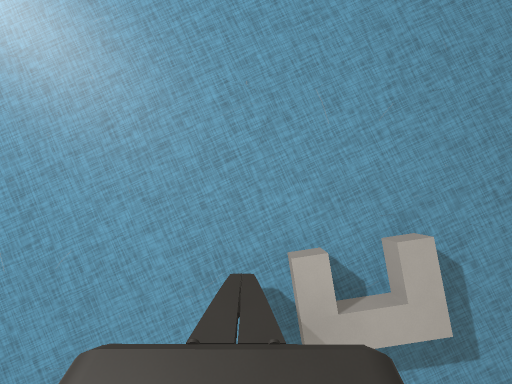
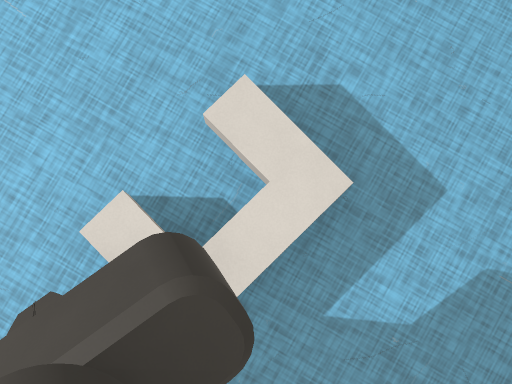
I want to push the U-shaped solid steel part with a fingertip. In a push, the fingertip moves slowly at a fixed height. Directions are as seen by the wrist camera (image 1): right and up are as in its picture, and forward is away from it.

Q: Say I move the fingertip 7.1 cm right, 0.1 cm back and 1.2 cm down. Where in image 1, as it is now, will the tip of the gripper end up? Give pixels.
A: (350, 294)

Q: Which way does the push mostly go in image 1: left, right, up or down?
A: right

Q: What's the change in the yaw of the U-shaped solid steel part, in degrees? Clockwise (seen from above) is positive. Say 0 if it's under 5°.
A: 0
